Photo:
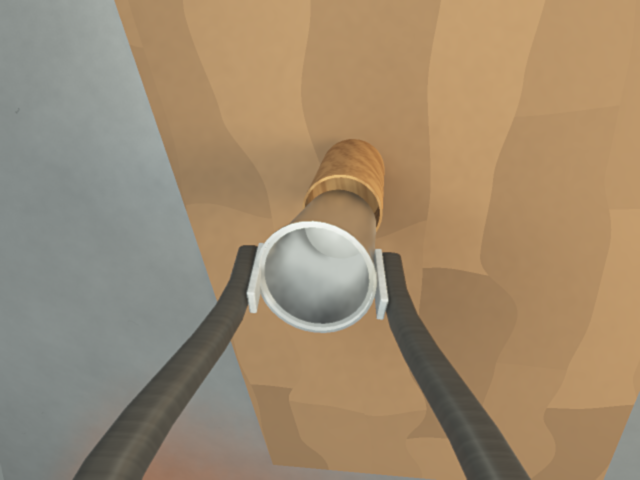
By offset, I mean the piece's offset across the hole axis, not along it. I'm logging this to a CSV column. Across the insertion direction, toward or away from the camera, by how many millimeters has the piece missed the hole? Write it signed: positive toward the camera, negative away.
-2.6
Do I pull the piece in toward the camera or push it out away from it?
Pull it in toward the camera, 2.6 mm.
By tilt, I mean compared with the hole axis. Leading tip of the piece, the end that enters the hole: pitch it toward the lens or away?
Toward the lens
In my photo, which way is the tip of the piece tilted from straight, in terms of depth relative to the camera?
Away from the camera
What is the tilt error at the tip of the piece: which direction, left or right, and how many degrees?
Right, 4°
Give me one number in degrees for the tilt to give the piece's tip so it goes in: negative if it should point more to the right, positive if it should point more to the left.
+4°
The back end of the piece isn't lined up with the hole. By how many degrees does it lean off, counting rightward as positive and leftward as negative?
-4°
